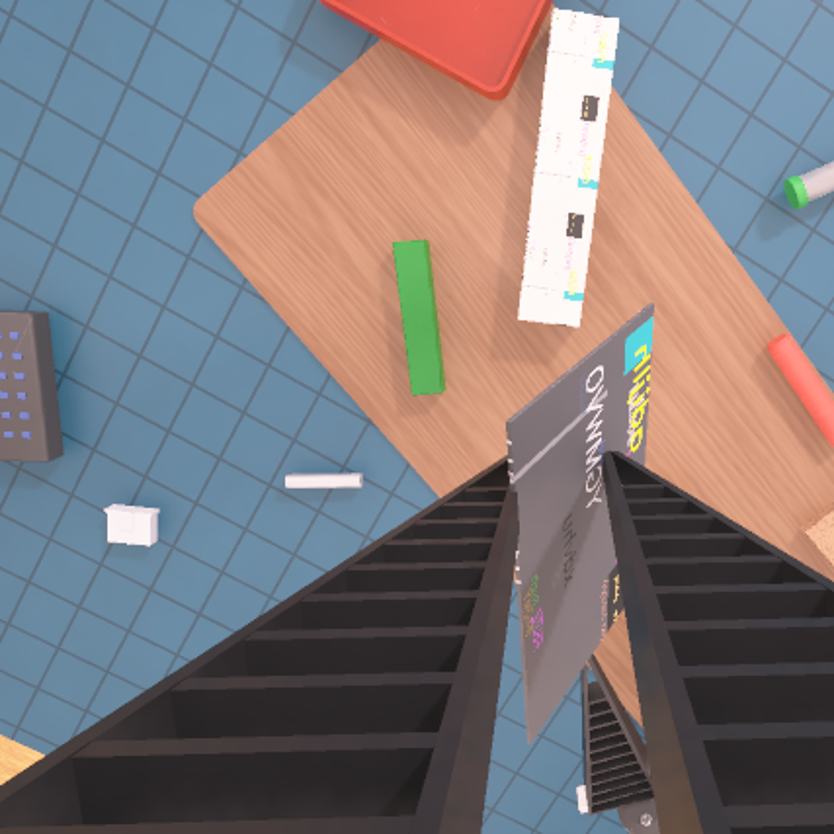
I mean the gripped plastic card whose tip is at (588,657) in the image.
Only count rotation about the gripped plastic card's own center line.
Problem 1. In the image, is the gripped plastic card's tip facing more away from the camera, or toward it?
away
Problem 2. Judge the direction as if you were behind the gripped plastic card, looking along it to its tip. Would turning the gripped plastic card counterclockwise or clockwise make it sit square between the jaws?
counterclockwise
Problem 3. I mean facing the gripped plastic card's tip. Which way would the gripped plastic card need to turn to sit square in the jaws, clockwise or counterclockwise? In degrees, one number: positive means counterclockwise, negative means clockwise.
-32
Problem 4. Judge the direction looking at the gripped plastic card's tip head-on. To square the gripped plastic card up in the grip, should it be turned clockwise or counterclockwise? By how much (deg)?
clockwise, 32°
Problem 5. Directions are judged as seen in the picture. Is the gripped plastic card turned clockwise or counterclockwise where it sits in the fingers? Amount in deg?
clockwise, 32°
